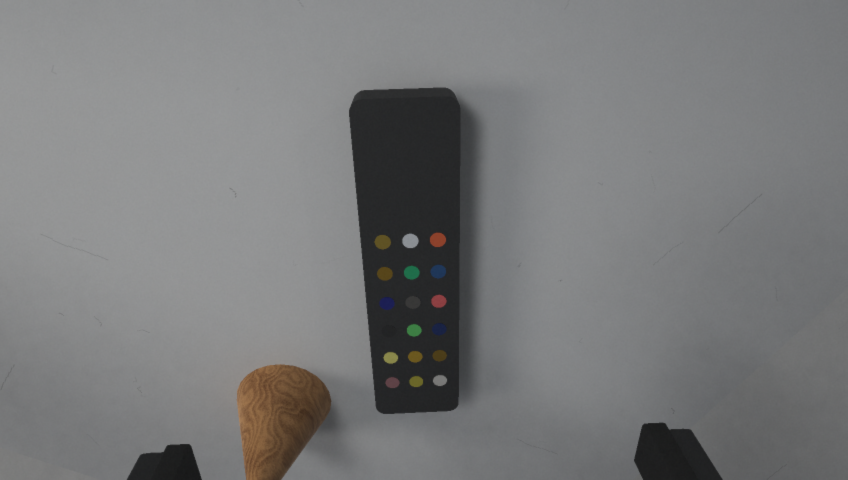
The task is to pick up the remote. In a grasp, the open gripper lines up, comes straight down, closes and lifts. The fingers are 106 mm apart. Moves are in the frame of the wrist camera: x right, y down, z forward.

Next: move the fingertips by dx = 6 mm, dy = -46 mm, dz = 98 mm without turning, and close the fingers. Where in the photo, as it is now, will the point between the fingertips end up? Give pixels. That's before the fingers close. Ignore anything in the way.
(434, 251)

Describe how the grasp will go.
The fingers miss it, and close on air.

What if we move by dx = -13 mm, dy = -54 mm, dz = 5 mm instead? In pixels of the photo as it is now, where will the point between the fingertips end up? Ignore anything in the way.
(366, 228)

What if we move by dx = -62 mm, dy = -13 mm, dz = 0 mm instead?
(161, 399)

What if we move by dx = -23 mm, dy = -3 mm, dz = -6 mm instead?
(320, 447)
